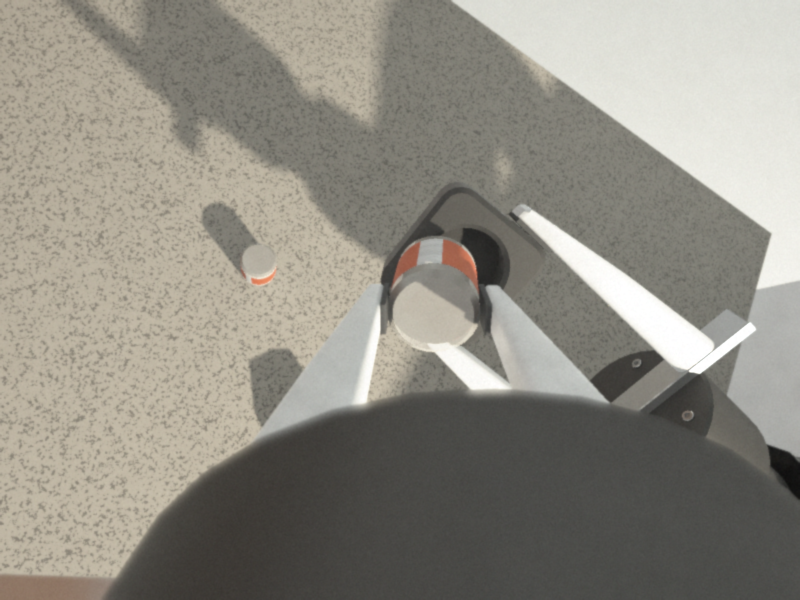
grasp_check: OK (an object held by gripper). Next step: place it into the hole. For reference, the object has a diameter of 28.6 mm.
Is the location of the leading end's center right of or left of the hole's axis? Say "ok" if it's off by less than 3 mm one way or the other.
Left
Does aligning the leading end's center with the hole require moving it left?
No
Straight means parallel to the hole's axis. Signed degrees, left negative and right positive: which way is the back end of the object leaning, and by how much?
-5°
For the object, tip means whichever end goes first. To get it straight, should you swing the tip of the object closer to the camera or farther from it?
farther
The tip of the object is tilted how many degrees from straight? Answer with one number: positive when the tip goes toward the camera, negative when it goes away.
+5°
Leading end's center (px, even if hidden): (436, 271)
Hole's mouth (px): (464, 269)
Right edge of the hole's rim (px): (504, 259)
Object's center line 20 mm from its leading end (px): (434, 294)
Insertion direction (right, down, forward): [0.03, -0.34, 0.94]
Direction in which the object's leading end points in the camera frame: [0.10, -0.44, 0.89]
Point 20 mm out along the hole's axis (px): (469, 286)
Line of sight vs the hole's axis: 17°
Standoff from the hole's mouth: 2.1 mm
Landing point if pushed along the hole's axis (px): (436, 269)
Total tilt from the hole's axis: 7°
